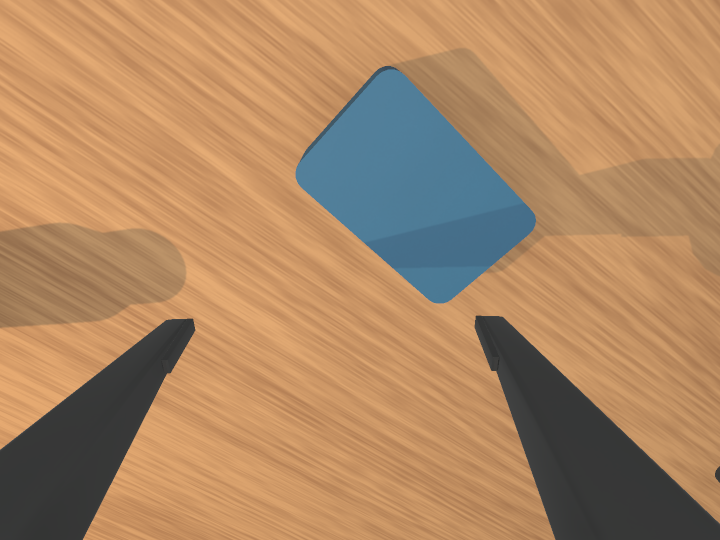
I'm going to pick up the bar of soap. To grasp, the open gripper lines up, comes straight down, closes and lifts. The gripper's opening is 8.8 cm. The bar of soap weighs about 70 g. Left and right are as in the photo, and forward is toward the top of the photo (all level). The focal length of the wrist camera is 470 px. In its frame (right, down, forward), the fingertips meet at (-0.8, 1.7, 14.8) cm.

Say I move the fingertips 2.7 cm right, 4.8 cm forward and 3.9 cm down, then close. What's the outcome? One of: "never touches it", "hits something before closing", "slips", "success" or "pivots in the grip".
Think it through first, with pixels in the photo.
Open fingertips: (289, 143) and (545, 139)
Their height above the table: 1.7 cm
Way in: clear.
The fingers overlap it by 0.5 cm from their tips.
They meet a corner or a slope.
That's too steep for friction to hold.
Answer: slips

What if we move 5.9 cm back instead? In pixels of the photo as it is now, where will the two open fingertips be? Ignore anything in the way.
(219, 459) and (457, 457)

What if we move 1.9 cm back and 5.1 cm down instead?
(240, 297) and (445, 295)
